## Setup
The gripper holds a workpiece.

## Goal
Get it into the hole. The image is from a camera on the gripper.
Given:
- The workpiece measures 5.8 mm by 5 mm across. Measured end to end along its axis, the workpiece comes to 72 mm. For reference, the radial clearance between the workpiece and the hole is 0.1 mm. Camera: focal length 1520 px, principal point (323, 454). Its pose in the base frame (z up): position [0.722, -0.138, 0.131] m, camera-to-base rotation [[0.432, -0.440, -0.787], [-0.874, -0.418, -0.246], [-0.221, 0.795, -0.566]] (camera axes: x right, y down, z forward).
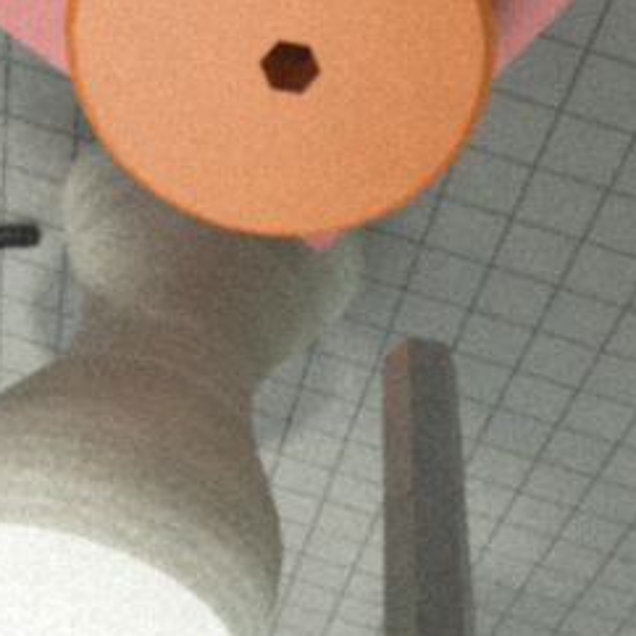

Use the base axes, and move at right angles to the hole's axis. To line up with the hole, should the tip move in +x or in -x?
-x

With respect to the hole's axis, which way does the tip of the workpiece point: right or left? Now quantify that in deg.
Left, 1°

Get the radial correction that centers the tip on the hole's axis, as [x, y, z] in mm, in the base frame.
[-2.6, 12.3, 1.5]

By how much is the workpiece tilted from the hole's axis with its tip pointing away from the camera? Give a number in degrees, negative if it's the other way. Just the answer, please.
3

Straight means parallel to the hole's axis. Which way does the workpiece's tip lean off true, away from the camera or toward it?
Away

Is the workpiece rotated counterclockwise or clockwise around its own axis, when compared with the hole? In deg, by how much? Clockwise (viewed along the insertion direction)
Clockwise, 1°

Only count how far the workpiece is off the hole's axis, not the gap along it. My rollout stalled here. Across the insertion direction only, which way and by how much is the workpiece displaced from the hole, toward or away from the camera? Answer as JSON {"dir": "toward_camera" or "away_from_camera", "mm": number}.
{"dir": "away_from_camera", "mm": 3}

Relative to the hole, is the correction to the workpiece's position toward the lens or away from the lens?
Toward the lens

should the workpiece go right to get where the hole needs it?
no

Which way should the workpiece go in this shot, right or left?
It should go left.

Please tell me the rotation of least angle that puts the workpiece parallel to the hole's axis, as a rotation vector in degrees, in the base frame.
[0, -3, 0]
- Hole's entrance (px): (290, 67)
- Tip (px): (419, 363)
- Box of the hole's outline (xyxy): [259, 40, 320, 94]
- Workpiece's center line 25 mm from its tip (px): (428, 591)
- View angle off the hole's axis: 27°
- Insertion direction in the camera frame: [0.04, -0.66, 0.75]
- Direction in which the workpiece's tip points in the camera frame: [0.03, -0.62, 0.78]
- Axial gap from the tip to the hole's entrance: 41 mm
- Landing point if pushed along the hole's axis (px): (417, 101)
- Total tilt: 3°
